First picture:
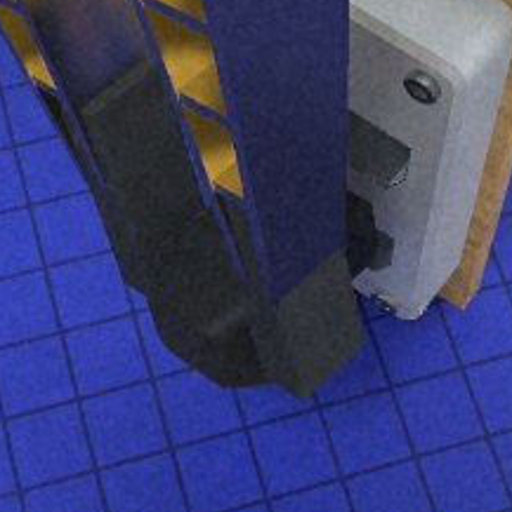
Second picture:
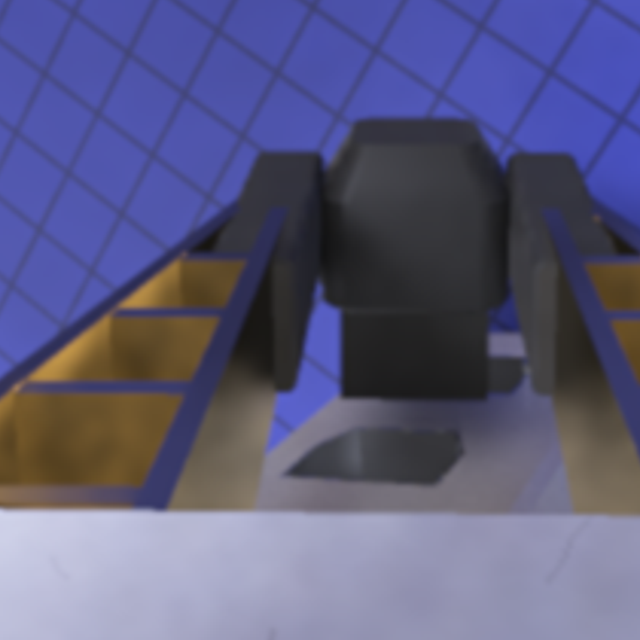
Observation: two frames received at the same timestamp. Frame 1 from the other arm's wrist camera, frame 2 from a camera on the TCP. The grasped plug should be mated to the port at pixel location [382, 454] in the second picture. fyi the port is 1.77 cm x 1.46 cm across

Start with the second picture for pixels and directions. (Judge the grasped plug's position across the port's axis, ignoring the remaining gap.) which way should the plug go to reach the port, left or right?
left
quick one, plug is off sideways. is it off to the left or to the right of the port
to the right
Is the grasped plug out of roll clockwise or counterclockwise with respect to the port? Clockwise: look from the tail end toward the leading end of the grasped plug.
Counterclockwise
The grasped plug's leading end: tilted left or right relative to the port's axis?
Left
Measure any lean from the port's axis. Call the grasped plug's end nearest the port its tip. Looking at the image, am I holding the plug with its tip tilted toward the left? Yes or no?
Yes
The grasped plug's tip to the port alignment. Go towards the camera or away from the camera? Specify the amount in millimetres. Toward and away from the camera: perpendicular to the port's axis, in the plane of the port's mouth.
Towards, 13.1 mm
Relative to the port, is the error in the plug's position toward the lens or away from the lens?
Away from the lens
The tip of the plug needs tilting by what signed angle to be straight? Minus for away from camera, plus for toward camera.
+7.4°
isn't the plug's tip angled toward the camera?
no
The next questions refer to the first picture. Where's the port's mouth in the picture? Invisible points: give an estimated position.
(353, 140)
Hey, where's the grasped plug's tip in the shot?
(336, 211)
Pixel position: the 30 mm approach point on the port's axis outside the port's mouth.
(225, 295)
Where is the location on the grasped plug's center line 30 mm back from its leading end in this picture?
(190, 339)
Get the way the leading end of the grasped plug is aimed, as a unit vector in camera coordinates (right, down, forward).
[0.69, -0.56, 0.45]
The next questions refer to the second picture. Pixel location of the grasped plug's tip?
(414, 375)
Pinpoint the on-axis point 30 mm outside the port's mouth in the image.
(355, 190)
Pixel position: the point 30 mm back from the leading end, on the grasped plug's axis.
(415, 136)
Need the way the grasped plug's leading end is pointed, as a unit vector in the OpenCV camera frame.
[0.00, 0.98, 0.20]
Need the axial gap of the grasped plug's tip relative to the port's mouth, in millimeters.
4.5 mm
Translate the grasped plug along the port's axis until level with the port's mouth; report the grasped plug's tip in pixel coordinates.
(417, 410)
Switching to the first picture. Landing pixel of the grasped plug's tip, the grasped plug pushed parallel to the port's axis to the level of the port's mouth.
(353, 190)
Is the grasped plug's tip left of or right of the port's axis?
Right
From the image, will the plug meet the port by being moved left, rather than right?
Yes
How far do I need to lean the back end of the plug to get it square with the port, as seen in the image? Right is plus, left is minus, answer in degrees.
8.8°
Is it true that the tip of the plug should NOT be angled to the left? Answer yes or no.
no
